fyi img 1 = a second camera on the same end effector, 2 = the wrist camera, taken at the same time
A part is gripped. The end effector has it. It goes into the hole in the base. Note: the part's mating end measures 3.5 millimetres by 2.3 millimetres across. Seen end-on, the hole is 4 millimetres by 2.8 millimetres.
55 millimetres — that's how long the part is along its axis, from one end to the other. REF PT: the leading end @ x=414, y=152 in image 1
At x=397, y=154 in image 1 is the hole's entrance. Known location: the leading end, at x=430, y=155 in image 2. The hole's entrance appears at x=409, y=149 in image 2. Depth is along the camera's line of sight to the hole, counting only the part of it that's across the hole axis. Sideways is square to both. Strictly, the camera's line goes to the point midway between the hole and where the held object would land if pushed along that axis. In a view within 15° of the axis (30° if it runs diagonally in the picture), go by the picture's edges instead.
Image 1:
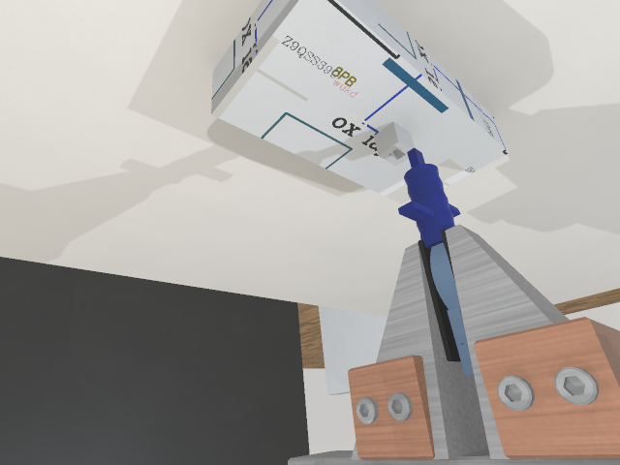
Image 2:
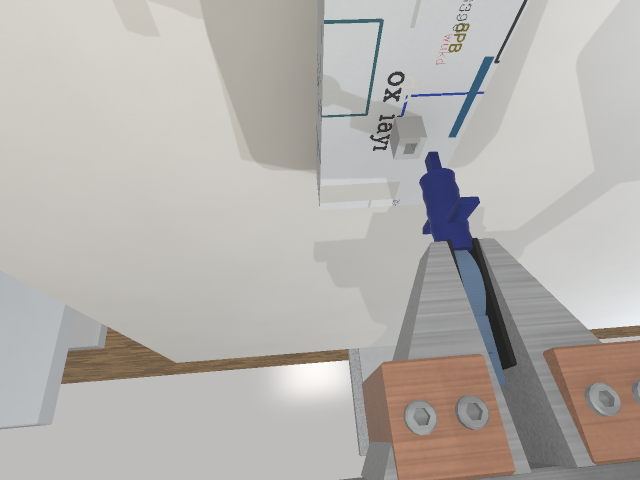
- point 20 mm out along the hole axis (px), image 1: x=413, y=217
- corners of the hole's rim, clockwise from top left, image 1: x=388, y=154, x=397, y=149, x=405, y=154, x=397, y=159
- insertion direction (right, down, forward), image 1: [-0.10, -0.89, 0.45]
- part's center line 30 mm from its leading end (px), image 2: x=459, y=265
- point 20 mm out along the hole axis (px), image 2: x=426, y=216
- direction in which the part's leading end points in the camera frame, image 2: [-0.09, -0.90, 0.43]
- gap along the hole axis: 2.6 mm
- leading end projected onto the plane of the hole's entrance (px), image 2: x=428, y=148
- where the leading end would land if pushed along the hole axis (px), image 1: x=412, y=144

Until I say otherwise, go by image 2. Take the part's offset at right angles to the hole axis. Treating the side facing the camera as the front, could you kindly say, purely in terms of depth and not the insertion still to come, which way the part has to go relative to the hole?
Toward the front

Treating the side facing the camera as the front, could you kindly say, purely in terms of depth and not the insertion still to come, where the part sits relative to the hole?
Behind it

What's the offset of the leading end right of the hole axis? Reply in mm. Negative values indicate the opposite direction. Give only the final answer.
4.5

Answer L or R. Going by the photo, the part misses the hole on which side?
R

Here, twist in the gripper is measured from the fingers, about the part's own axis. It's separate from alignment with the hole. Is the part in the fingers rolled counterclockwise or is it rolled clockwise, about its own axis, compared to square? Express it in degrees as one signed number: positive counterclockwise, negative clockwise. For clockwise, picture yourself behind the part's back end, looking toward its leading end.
0
